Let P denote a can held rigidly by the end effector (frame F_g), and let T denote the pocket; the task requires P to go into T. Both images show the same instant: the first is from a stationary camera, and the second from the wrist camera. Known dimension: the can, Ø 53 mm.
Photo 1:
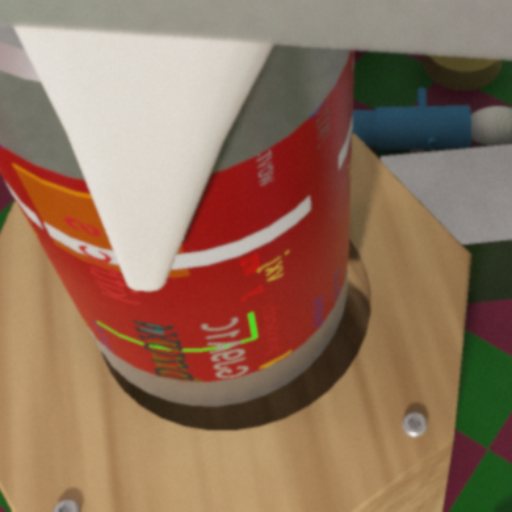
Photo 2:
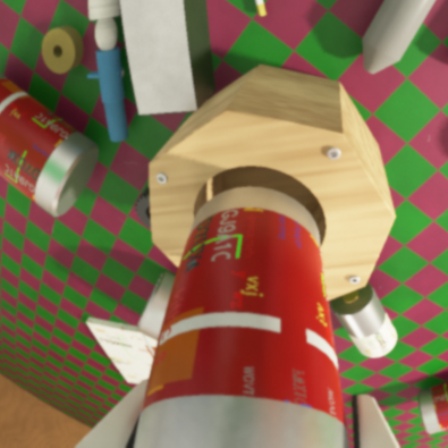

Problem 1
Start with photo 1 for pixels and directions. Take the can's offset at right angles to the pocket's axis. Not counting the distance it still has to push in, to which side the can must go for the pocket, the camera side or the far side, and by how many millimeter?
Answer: To the camera side, 1 mm.
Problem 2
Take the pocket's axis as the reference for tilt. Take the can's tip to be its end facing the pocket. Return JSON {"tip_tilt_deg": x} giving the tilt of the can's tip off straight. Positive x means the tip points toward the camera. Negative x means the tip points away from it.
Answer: {"tip_tilt_deg": -6}
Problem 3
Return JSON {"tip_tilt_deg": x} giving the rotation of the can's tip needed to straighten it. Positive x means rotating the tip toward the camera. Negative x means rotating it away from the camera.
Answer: {"tip_tilt_deg": 6}
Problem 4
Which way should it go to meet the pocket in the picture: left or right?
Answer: Right
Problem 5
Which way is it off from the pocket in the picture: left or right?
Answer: Left
